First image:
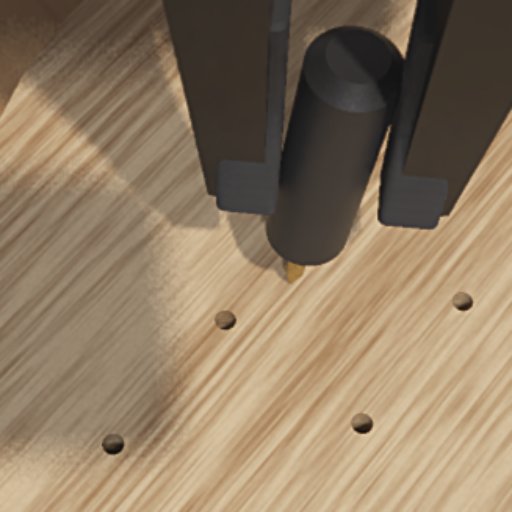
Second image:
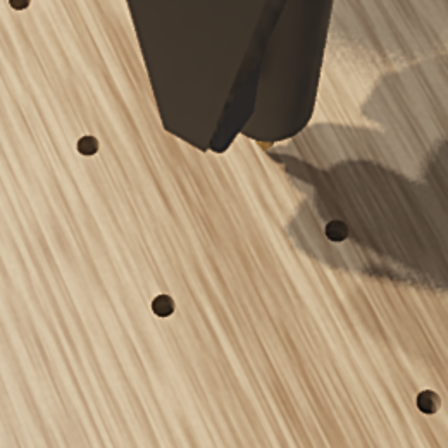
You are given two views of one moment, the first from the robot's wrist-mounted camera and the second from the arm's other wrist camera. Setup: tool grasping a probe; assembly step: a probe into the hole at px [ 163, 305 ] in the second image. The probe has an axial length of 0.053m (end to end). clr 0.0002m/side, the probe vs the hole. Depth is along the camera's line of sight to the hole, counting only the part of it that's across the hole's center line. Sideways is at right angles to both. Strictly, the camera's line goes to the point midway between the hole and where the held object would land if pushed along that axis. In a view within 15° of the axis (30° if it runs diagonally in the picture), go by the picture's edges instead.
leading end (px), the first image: (290, 282)
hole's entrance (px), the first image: (462, 301)
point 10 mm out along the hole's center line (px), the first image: (478, 269)
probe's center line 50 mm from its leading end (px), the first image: (353, 72)
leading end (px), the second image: (264, 150)
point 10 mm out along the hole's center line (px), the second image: (162, 280)
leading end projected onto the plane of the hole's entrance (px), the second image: (263, 151)
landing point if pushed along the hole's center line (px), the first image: (290, 284)
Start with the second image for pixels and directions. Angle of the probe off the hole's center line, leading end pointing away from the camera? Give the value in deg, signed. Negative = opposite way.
2
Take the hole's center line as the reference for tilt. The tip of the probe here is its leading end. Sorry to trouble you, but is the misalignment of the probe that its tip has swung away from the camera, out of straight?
Yes
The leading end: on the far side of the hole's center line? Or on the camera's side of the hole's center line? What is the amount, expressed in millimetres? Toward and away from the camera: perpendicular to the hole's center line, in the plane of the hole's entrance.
far side, 21.3 mm
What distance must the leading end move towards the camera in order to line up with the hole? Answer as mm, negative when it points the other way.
21.3
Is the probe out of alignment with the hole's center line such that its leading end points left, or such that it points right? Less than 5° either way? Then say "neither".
neither
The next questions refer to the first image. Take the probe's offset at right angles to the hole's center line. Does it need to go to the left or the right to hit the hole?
right
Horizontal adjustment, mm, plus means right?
23.3 mm
